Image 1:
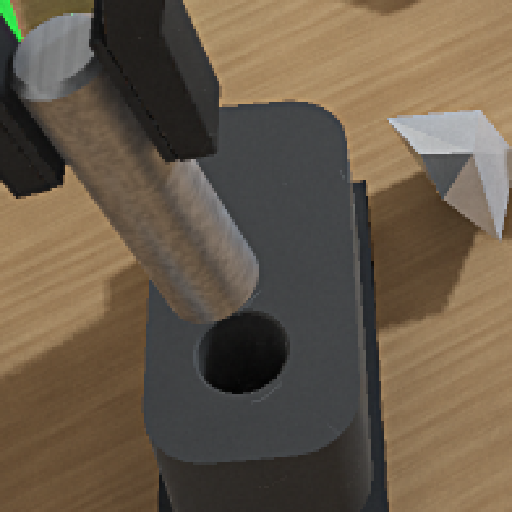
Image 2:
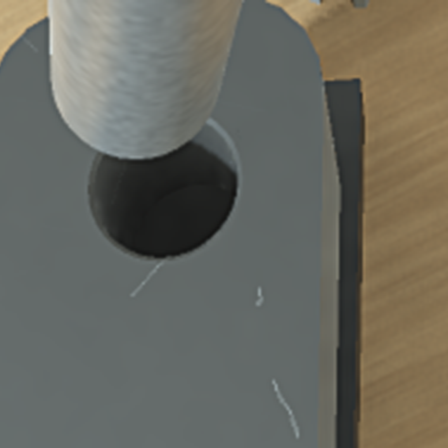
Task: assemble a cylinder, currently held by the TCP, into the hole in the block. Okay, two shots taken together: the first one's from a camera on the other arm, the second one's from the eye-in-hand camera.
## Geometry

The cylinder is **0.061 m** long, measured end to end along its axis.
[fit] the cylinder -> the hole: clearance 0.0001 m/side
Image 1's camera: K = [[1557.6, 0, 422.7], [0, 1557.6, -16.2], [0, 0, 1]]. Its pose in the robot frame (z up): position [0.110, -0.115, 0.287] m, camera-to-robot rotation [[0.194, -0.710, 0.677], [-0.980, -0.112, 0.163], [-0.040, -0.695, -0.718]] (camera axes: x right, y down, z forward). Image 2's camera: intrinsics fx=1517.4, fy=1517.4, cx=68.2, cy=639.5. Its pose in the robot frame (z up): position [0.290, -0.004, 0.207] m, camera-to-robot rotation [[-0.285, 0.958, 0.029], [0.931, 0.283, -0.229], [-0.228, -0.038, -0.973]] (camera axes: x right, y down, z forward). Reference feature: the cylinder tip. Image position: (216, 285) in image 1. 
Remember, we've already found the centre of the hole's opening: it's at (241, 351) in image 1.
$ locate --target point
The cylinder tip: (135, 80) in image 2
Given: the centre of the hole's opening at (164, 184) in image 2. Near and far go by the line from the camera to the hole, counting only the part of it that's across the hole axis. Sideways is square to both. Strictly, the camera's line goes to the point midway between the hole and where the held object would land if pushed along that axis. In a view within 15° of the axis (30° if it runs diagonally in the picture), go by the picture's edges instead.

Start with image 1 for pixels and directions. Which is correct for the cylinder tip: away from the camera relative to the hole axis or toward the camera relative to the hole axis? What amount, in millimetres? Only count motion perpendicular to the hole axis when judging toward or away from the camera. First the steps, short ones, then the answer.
Image 1: tip at (216, 285), hole at (241, 351)
Image 2: tip at (135, 80), hole at (164, 184)
Let g be the gap along the axis, d the offset away from image 1's camera, and s the offset to the right in image 1
s ≈ -1.6 mm
In image 1 it looks 11.3 mm out along the axis: 0.53 g + 0.85 d = 11.3
In image 2 it looks 9.5 mm out along the axis: 0.36 g - 0.9 d + 0.25 s = 9.5
Solving: g = 23.7 mm, d = -1.5 mm
=> toward, 1.5 mm
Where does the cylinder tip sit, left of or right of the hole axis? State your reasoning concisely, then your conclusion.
Tip at (216, 285), hole at (241, 351)
Gap along the axis ≈ 23.8 mm
Pushed straight in, it lands at (234, 361)
Its miss has a component of 9.0 px left
Scale that way ≈ 5.77 px/mm
Offset = 9.0 / 5.77 = 1.6 mm
=> left
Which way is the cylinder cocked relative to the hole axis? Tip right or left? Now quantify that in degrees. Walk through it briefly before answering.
Tip at (216, 285)
50 mm back along its center line: (90, 98)
If it were straight, that would be at (168, 89)
The difference has a component of 79.1 px left
At about 7.18 px/mm, that's 79.1 / 7.18 = 11.0 mm
Its back end leans asin(11.0 / 50) = 13° that way, so its tip points right
=> right, 13°
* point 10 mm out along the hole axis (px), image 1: (234, 321)
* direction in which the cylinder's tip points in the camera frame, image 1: [0.27, 0.67, 0.70]
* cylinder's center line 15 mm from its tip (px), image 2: (143, 10)
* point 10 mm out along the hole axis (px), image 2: (148, 151)
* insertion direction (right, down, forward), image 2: [0.23, 0.04, 0.97]
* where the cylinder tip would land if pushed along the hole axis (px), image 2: (175, 167)
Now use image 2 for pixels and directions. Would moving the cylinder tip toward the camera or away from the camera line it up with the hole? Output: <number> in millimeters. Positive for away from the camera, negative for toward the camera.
-1.1
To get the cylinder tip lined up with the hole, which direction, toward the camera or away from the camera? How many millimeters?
toward, 1.1 mm
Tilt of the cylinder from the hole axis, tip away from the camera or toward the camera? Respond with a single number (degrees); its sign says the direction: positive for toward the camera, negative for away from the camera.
-7
